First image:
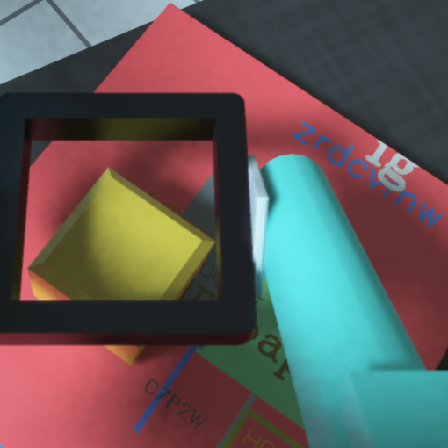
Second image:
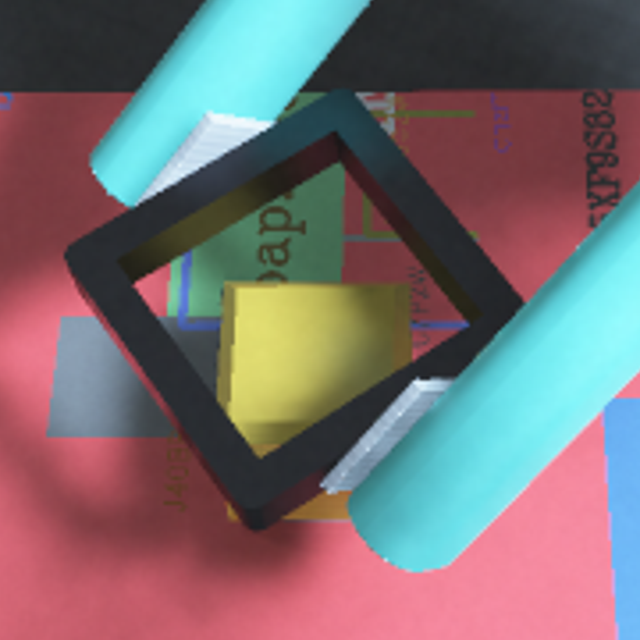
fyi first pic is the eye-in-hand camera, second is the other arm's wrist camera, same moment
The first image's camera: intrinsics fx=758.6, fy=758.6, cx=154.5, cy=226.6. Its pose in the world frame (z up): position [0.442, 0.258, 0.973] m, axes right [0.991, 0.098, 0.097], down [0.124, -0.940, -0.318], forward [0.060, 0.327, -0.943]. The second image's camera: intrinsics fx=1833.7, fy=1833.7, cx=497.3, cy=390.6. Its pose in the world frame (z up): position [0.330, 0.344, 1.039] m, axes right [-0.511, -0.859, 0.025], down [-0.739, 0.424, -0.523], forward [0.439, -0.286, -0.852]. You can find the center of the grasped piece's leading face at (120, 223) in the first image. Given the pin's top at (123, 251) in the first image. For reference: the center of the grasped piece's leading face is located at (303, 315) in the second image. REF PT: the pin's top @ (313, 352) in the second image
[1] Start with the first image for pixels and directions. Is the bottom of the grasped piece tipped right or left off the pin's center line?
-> Right
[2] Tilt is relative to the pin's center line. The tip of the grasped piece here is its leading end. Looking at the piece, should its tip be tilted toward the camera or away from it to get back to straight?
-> away
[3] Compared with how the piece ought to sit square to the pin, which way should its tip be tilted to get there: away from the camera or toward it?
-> Away from the camera
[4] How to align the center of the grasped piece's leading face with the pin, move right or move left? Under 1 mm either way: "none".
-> Right
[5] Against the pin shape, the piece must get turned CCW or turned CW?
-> CW
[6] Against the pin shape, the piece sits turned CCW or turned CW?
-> CCW
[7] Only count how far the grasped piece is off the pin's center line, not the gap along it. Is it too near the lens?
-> No
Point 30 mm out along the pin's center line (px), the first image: (136, 188)
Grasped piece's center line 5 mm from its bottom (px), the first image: (119, 210)
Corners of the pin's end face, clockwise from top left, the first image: (111, 177), (202, 240), (137, 330), (43, 262)
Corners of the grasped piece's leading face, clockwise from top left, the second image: (69, 280), (349, 115), (540, 351), (253, 538)
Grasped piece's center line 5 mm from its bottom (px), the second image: (300, 296)
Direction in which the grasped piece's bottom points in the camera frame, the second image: [-0.02, 0.41, 0.91]
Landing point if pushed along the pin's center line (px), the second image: (309, 364)
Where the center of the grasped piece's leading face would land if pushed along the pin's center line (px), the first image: (117, 243)
